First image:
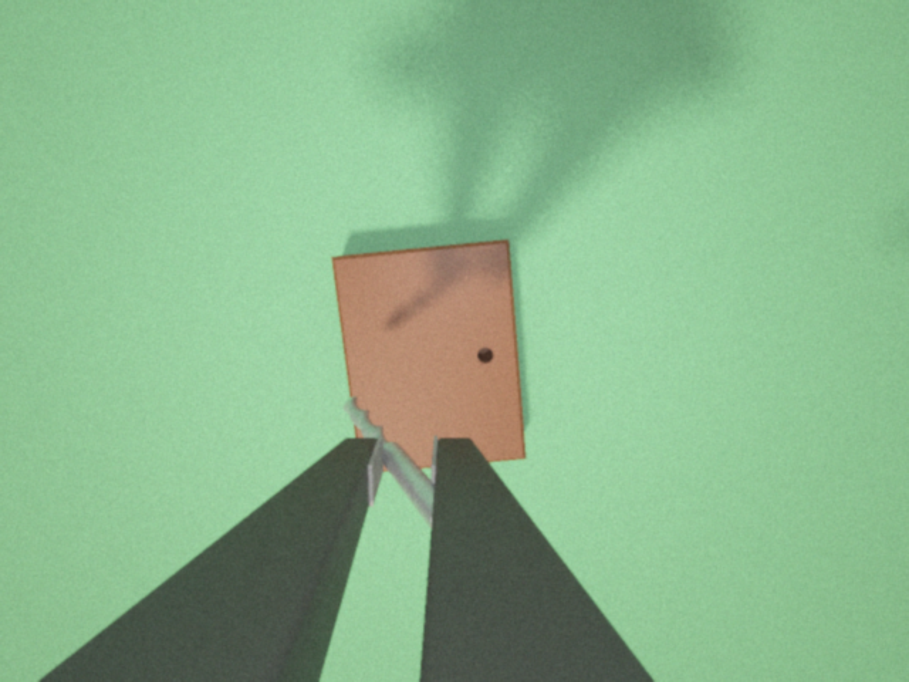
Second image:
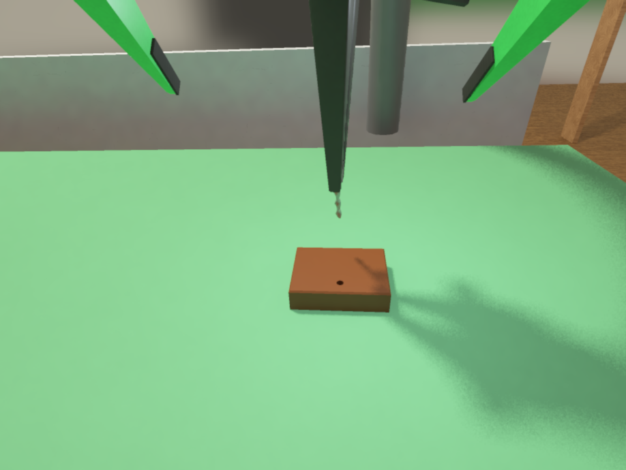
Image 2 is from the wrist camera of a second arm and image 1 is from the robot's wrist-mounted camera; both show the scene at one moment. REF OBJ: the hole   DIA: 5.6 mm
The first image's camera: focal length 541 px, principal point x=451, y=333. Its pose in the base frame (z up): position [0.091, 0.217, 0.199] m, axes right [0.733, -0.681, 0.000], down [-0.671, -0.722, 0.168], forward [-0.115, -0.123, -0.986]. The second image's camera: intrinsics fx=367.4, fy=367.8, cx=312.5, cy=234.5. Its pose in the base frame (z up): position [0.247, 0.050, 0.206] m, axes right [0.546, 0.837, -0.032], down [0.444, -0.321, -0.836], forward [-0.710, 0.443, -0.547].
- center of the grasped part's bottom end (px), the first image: x=350, y=403
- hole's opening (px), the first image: x=485, y=355
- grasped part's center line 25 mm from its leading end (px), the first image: x=374, y=432
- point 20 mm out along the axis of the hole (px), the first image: x=489, y=369
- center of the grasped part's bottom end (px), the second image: x=338, y=216
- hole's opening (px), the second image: x=340, y=282
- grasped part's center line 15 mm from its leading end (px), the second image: x=337, y=204
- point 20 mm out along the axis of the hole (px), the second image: x=340, y=262
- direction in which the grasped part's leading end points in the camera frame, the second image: [0.10, 0.56, 0.83]
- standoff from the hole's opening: 36 mm
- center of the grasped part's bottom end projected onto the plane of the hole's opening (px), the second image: x=338, y=252
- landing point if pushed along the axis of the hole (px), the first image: x=369, y=372
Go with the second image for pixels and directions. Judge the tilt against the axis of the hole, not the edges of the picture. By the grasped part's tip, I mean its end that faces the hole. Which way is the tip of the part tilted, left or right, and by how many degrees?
Right, 3 degrees
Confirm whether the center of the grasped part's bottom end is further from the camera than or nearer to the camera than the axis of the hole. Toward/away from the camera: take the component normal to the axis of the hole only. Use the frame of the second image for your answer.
further
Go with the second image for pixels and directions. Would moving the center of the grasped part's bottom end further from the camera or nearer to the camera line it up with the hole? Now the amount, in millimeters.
nearer, 40 mm
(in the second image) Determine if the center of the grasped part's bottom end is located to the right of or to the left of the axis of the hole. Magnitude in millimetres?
left, 2 mm
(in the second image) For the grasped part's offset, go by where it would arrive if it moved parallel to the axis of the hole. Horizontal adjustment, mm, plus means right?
2 mm
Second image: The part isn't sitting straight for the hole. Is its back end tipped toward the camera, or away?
Toward
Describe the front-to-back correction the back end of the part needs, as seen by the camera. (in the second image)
Leaning away from the camera
